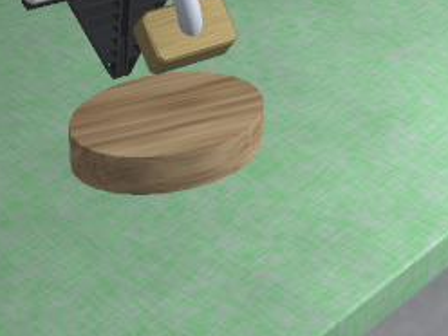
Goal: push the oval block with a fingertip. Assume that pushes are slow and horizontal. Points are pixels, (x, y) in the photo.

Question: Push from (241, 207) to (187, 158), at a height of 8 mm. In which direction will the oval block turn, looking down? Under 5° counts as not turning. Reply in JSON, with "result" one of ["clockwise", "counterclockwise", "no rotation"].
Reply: {"result": "no rotation"}
